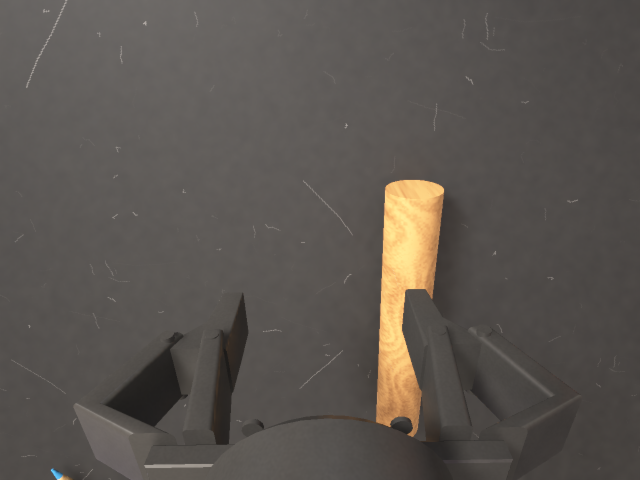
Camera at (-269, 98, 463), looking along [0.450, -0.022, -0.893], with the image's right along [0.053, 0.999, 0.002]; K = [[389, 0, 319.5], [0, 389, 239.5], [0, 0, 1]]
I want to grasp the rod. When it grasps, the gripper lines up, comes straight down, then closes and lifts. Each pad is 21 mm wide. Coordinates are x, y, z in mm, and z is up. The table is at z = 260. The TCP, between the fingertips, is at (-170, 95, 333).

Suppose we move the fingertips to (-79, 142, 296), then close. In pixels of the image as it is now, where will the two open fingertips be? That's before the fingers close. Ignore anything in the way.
(353, 394) and (462, 392)

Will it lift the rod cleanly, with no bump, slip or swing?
No

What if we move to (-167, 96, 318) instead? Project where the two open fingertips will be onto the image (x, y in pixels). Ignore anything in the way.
(253, 297) and (396, 295)

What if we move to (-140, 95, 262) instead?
(272, 281) and (378, 279)
